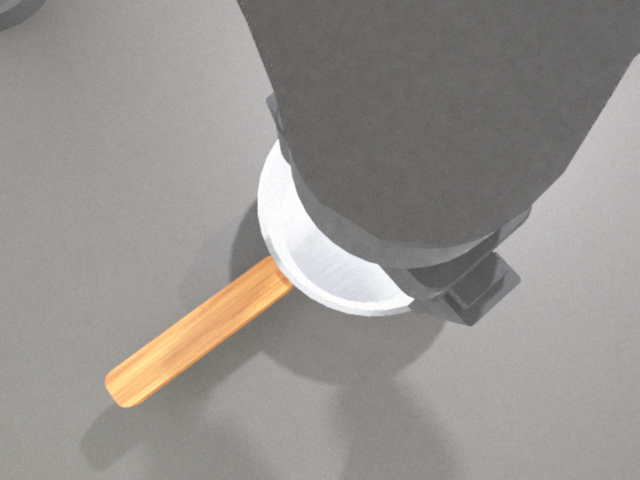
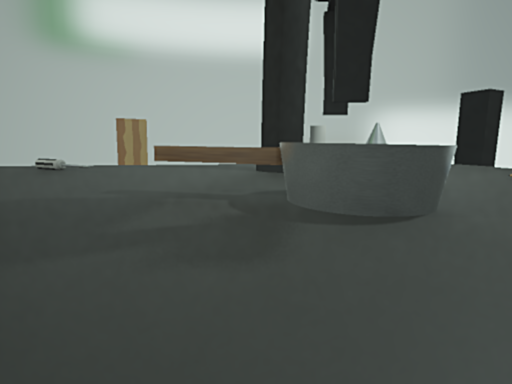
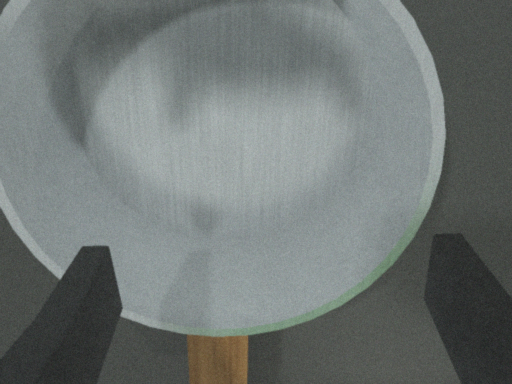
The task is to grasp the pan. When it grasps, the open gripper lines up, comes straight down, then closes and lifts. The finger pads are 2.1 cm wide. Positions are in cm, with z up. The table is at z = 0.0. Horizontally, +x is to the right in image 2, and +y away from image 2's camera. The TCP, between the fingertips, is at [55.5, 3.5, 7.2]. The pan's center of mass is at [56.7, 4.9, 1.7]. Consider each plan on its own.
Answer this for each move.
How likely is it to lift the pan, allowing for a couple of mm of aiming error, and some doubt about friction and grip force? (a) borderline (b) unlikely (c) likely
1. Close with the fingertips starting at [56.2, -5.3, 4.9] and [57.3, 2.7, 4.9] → b
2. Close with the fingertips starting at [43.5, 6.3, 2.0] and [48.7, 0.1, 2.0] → b
